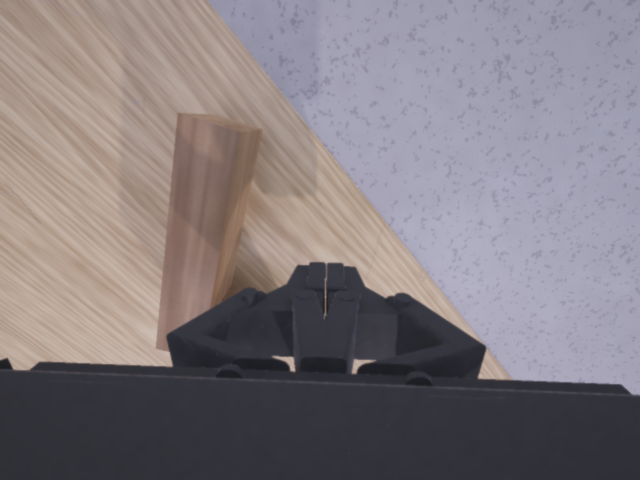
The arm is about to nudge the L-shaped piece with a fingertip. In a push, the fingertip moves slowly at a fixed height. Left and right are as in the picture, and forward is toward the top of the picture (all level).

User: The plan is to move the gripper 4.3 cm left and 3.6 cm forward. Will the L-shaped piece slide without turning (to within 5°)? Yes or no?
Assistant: No
